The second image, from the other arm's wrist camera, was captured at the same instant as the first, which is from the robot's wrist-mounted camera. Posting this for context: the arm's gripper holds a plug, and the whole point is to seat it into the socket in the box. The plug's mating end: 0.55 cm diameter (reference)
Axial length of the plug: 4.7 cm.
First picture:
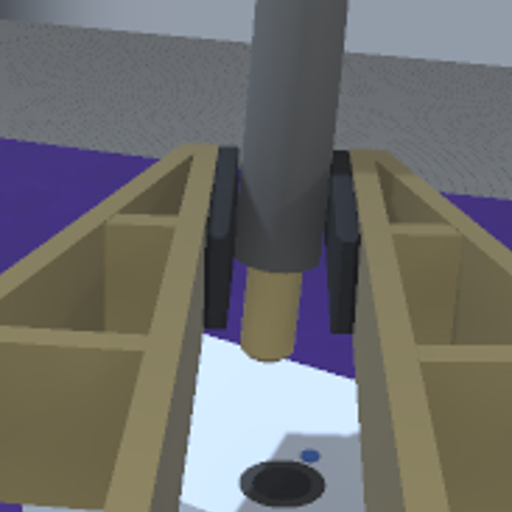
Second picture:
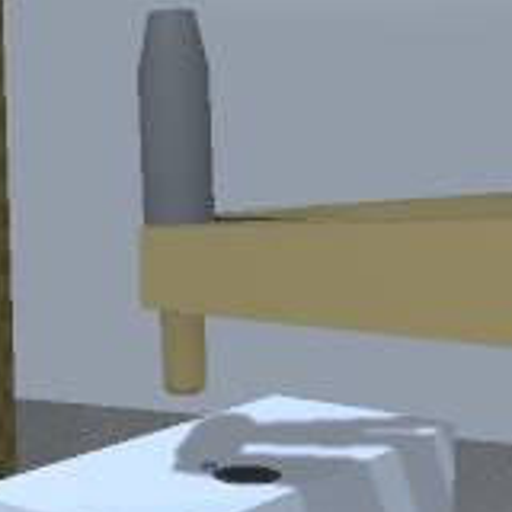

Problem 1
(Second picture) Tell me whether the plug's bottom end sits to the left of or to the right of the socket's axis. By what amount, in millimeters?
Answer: 8 mm left
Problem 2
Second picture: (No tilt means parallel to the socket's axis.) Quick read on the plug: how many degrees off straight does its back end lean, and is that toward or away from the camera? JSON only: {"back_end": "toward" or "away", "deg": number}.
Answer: {"back_end": "away", "deg": 4}
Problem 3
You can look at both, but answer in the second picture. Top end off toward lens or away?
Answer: away
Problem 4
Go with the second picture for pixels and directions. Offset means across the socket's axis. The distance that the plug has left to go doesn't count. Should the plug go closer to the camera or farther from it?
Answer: Farther
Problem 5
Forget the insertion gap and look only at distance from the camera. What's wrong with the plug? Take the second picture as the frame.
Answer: Too close to the camera.
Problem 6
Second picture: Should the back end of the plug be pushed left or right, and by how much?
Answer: Right, 2°
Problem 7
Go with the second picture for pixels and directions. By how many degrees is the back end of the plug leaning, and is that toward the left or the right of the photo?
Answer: 2°, toward the left.
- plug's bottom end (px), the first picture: (265, 354)
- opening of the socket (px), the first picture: (282, 483)
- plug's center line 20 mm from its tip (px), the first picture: (285, 170)
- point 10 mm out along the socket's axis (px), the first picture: (287, 400)
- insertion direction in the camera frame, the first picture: [-0.01, 0.97, 0.23]
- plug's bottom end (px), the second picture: (185, 392)
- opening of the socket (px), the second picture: (246, 475)
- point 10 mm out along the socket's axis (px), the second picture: (246, 398)
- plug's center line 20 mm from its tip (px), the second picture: (179, 232)
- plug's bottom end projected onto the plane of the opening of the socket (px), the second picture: (186, 477)
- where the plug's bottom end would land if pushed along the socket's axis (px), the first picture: (261, 443)
